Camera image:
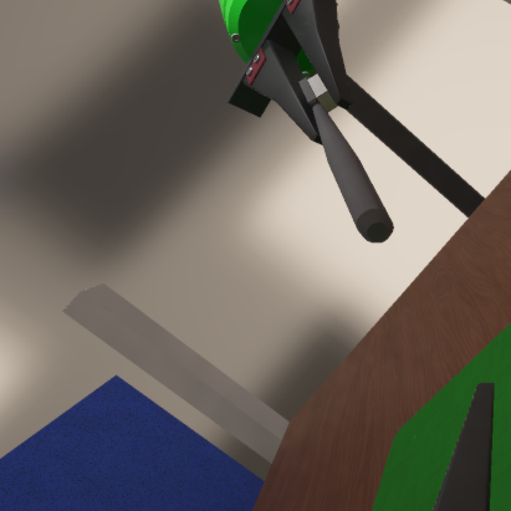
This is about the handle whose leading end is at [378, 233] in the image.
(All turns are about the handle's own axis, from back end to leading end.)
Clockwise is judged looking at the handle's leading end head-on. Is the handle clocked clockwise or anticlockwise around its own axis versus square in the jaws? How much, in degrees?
26 degrees clockwise
